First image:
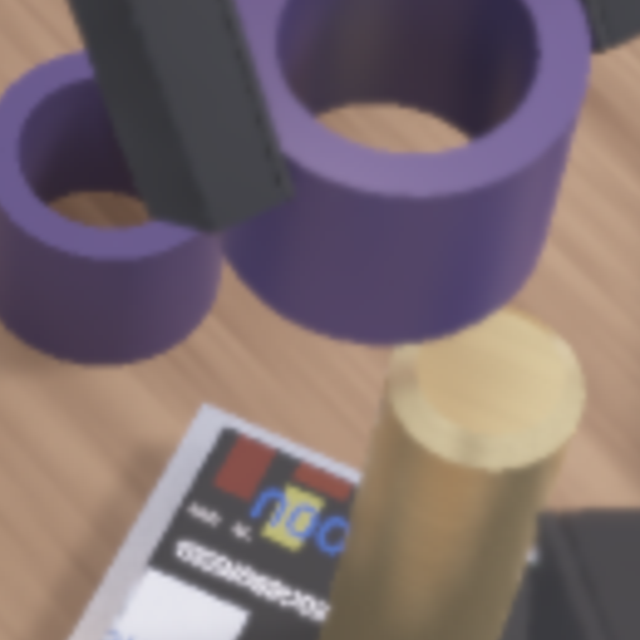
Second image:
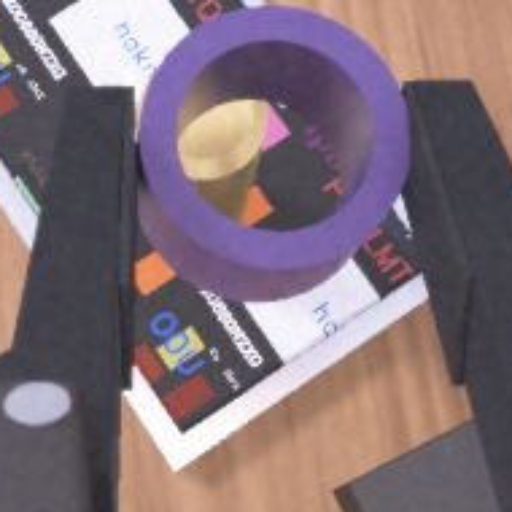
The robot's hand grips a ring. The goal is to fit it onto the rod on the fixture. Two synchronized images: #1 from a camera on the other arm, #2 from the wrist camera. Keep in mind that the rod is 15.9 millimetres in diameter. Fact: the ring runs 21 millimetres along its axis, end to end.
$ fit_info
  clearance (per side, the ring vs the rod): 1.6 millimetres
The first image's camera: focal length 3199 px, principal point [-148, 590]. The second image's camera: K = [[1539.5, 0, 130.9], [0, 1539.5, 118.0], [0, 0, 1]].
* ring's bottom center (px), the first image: [378, 204]
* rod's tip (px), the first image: [490, 371]
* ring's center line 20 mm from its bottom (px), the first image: [406, 50]
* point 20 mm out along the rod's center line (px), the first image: [533, 230]
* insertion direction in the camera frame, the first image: [0.01, 0.47, 0.88]
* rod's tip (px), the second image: [202, 110]
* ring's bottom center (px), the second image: [253, 183]
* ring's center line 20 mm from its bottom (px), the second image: [274, 136]
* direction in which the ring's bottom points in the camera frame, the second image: [-0.03, 0.27, 0.96]
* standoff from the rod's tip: 11.9 mm
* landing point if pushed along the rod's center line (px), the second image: [246, 207]
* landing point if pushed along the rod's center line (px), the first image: [359, 288]

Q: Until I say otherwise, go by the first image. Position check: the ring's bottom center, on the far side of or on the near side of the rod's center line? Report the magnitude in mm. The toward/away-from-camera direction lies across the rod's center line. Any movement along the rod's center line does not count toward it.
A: far side, 4.7 mm

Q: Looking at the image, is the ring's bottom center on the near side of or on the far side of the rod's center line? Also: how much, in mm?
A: far side, 4.7 mm

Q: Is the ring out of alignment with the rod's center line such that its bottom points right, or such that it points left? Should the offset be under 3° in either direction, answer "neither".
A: neither

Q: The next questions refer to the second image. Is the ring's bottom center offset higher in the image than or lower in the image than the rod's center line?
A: lower
